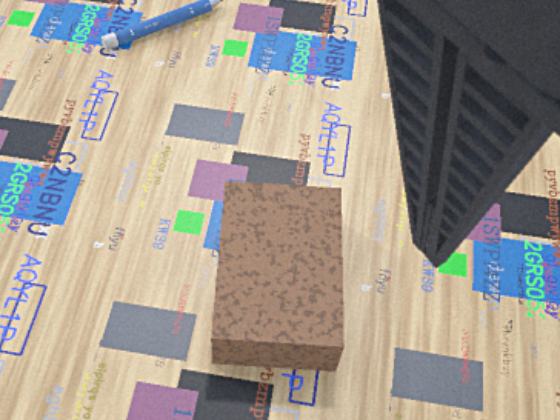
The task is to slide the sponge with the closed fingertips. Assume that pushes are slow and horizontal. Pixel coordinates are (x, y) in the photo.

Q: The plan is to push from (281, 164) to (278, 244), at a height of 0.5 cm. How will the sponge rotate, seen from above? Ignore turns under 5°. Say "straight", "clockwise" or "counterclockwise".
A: straight
